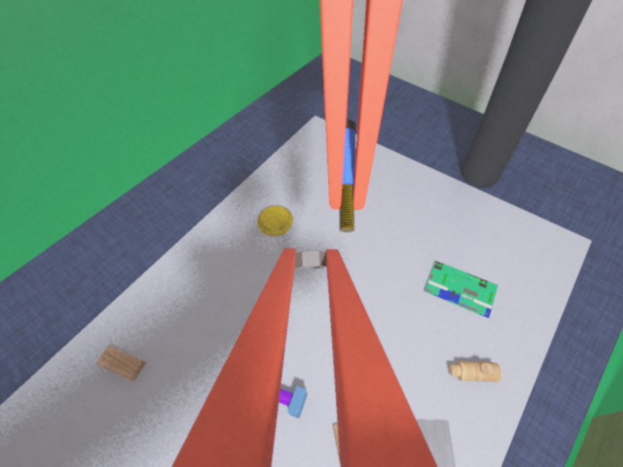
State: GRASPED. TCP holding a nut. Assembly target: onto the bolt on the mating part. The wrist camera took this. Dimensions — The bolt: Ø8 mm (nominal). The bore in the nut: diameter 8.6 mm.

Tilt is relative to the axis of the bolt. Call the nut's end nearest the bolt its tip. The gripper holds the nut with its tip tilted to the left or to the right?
The tip is tilted to the left.
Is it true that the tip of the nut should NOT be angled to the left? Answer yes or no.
yes
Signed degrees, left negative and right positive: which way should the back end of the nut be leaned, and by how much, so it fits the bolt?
-4.7°
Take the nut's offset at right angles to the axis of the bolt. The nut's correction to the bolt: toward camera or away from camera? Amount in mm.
Away from camera, 8 mm.
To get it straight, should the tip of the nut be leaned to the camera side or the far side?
Lean it 3.6° to the far side.
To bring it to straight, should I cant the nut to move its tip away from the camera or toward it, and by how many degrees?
Tip away from the camera, 3.6°
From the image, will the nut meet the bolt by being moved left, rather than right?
No
